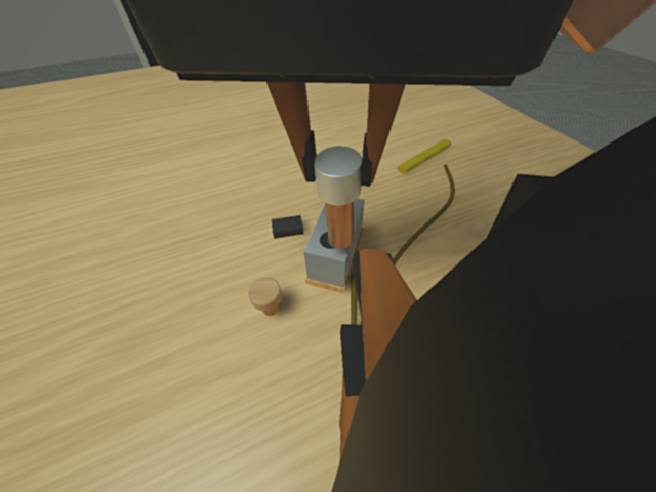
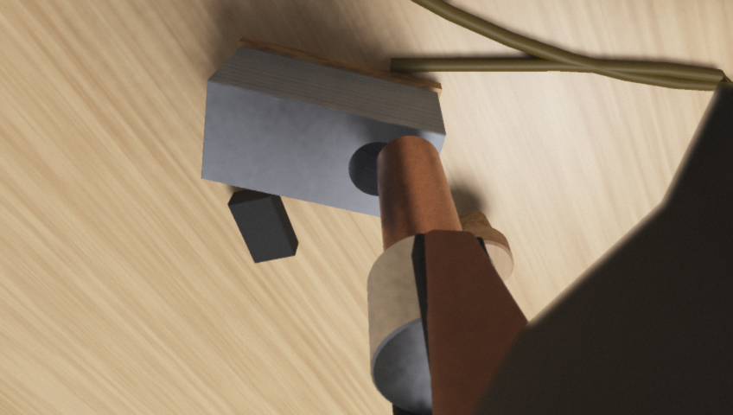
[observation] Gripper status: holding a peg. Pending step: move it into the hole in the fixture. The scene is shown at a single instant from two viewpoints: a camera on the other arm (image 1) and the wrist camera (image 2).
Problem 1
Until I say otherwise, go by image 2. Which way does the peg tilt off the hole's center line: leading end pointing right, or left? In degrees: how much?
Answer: 4 degrees left
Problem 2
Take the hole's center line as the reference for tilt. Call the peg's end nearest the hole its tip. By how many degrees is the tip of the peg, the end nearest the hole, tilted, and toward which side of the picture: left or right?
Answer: 4° to the left
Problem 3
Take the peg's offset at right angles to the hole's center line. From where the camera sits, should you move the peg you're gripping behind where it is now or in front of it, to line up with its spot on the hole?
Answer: Behind
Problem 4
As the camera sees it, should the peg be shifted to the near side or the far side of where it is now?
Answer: the far side
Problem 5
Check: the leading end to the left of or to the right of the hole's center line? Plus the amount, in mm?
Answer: 8.8 mm right
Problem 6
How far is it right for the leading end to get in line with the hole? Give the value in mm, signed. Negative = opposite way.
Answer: -8.8
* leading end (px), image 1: [340, 238]
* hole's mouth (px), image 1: [331, 239]
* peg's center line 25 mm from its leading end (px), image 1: [339, 217]
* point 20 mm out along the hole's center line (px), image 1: [330, 222]
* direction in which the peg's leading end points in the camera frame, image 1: [0.06, 0.59, 0.81]
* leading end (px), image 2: [408, 165]
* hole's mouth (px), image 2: [378, 169]
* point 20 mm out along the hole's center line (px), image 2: [376, 202]
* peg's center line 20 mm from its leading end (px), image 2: [415, 202]
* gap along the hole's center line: 12.0 mm
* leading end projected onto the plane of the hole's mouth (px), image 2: [407, 147]
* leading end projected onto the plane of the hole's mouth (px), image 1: [340, 248]
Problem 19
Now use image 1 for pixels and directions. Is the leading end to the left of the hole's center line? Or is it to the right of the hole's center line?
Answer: right
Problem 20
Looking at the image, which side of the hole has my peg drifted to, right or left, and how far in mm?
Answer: Right, 7.5 mm
